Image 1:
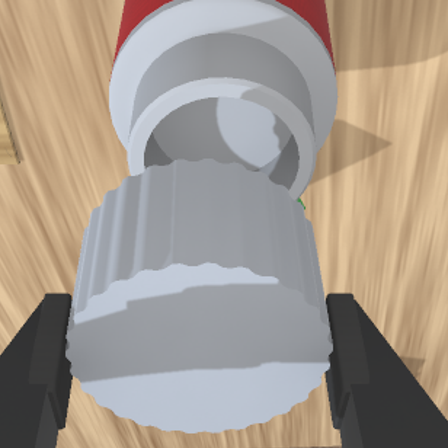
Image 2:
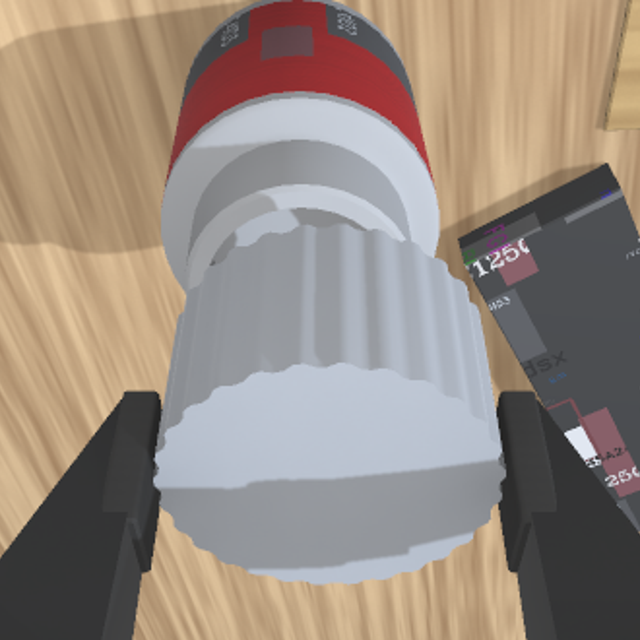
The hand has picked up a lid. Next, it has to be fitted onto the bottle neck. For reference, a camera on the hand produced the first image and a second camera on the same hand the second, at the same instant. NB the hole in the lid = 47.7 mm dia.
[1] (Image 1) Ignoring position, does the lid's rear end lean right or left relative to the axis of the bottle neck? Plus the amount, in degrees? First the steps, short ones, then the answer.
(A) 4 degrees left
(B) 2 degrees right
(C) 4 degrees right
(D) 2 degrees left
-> Leading end at (199, 257)
30 mm back along its center line: (199, 358)
If it were straight, that would be at (194, 365)
The difference has a component of 4.6 px right
At about 4.94 px/mm, that's 4.6 / 4.94 = 0.9 mm
Its rear end leans asin(0.9 / 30) = 2° that way, so its leading end points left
Answer: B

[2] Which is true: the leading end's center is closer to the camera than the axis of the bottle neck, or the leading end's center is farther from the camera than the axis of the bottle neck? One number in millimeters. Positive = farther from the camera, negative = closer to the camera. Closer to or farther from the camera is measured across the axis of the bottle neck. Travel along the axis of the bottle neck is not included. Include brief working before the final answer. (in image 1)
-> Image 1: leading end at (199, 257), bottle neck at (221, 165)
Image 2: leading end at (329, 352), bottle neck at (301, 294)
Let g be the gap along the axis, d the offset away from image 1's camera, and s the offset to the right in image 1
s ≈ -4.6 mm
In image 1 it looks 20.6 mm out along the axis: 0.63 g + 0.77 d + 0.02 s = 20.6
In image 2 it looks 10.0 mm out along the axis: 0.56 g - 0.83 d = 10.0
Solving: g = 26.1 mm, d = 5.5 mm
Answer: 5.5

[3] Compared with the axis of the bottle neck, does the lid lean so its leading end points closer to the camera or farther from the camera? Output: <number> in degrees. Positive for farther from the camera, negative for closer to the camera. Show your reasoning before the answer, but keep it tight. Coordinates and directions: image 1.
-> Leading end at (199, 257)
30 mm back along its center line: (199, 358)
If it were straight, that would be at (194, 365)
The difference has a component of 7.0 px closer to the camera
At about 2.78 px/mm, that's 7.0 / 2.78 = 2.5 mm
Its rear end leans asin(2.5 / 30) = 5° that way, so its leading end points farther from the camera
Answer: 5

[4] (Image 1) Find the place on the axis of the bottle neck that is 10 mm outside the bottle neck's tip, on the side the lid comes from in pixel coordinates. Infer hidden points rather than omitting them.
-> (220, 192)

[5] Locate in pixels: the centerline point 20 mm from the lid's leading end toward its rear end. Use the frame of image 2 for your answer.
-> (329, 438)

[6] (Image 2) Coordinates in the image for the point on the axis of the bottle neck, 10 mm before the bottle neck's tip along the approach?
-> (302, 324)

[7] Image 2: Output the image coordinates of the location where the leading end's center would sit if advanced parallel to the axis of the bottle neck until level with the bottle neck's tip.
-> (325, 270)

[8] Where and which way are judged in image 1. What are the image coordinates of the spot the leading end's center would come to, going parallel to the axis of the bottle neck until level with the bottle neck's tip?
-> (202, 182)
